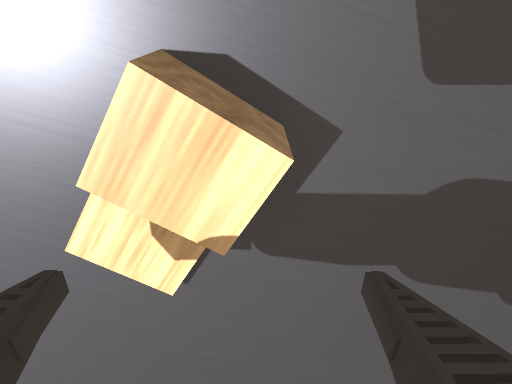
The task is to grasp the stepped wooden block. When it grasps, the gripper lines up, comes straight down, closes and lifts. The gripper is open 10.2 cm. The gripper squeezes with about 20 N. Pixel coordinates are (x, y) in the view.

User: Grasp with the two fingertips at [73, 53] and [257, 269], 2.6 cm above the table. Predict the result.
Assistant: It's held firmly, and lifts cleanly.
